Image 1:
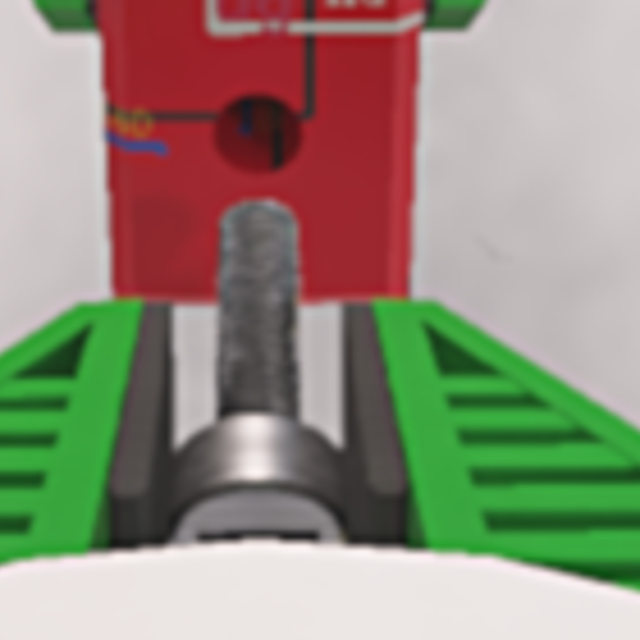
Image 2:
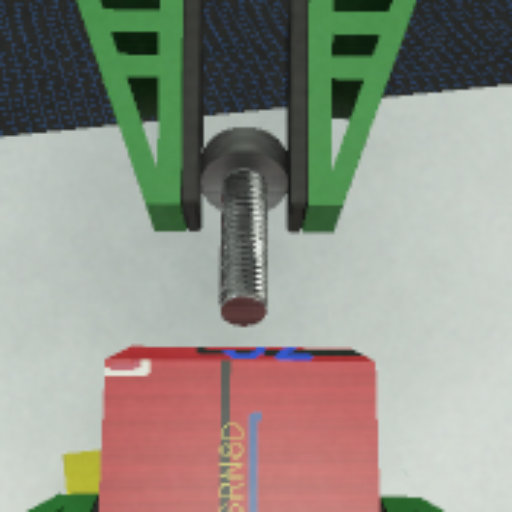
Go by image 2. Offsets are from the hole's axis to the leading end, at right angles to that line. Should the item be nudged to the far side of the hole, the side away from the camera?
No
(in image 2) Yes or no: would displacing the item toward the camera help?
Yes
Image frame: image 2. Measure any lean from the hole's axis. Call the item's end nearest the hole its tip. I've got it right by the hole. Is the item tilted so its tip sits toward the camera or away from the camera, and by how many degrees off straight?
Tip toward the camera, 18°
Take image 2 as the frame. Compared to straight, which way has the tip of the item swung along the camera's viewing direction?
Toward the camera
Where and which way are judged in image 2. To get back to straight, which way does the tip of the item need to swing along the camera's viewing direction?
Away from the camera
